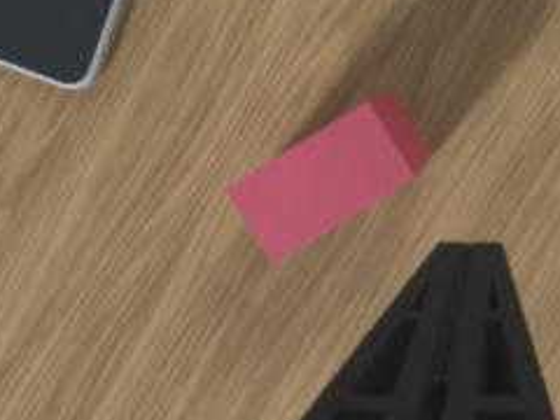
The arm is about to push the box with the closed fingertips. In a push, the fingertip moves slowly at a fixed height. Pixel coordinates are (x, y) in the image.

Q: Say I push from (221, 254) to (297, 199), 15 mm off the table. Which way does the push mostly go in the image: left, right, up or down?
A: right

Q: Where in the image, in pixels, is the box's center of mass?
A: (337, 171)

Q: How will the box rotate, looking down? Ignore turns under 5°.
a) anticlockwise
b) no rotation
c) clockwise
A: b
